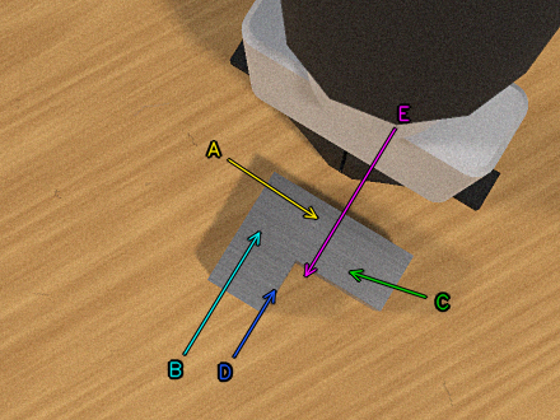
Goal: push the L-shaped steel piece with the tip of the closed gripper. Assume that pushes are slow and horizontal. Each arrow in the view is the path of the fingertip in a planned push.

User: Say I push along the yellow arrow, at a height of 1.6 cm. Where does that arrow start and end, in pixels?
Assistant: From [228, 159] to [316, 217]

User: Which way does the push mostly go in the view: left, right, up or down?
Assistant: right

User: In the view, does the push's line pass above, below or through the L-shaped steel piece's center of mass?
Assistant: Above it

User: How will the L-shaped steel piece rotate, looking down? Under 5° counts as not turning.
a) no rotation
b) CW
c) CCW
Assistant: b
